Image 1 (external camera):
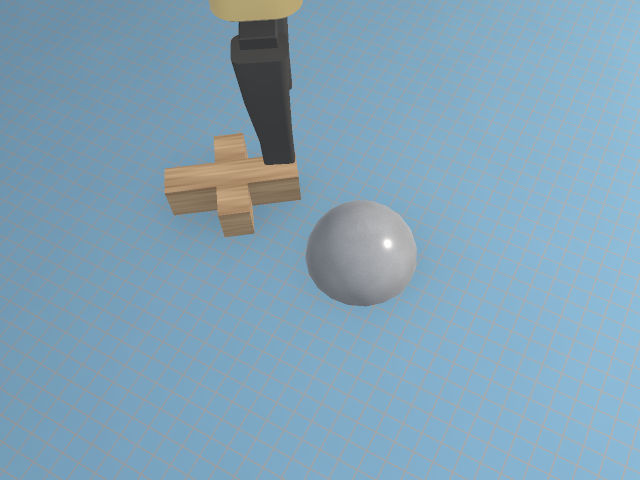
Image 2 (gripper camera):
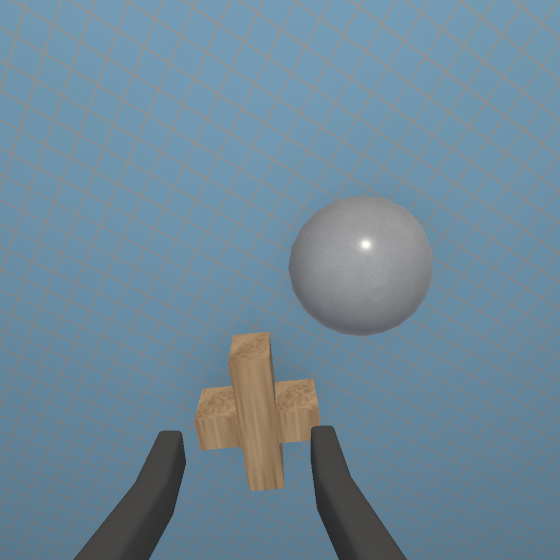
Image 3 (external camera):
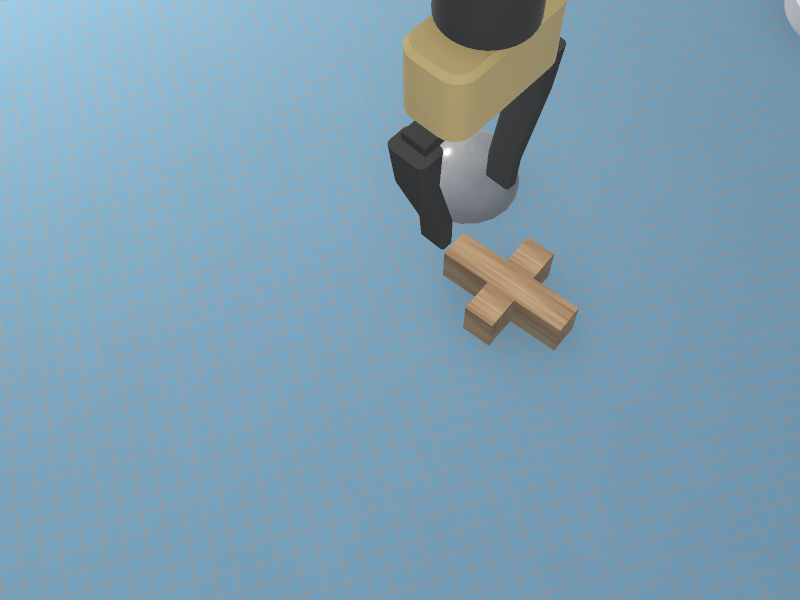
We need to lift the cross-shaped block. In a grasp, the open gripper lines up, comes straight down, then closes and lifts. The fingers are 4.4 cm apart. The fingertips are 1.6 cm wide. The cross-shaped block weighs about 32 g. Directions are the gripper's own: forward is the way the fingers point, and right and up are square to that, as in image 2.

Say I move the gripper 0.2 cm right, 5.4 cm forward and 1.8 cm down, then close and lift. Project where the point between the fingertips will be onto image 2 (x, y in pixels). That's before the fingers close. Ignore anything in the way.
[258, 389]

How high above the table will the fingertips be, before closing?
1.2 cm

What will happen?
A finger hits the cross-shaped block on the way in.
